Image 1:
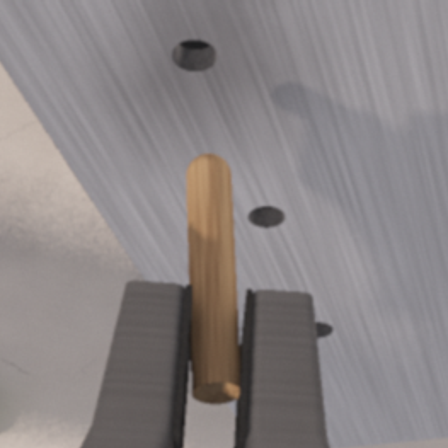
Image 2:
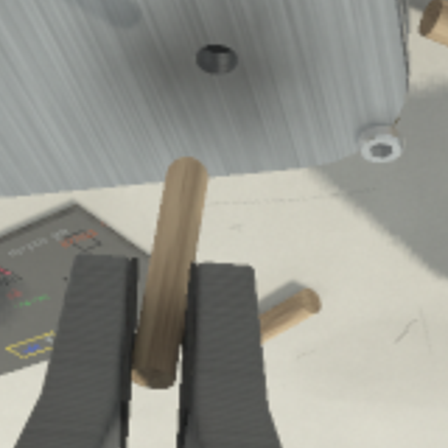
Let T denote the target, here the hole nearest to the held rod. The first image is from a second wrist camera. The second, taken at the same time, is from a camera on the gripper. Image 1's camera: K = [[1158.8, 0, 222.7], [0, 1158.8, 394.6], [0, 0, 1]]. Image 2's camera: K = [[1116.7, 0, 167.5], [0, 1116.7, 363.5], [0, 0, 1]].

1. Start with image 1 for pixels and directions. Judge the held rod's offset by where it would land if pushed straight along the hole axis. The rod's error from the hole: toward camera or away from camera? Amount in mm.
Toward camera, 0.8 mm.

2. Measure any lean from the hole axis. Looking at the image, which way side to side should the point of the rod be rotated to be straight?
Right

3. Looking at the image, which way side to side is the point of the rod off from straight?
Left

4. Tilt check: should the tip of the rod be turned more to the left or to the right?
right

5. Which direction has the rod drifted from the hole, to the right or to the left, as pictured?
It has drifted to the right.

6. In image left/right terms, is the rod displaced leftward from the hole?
No
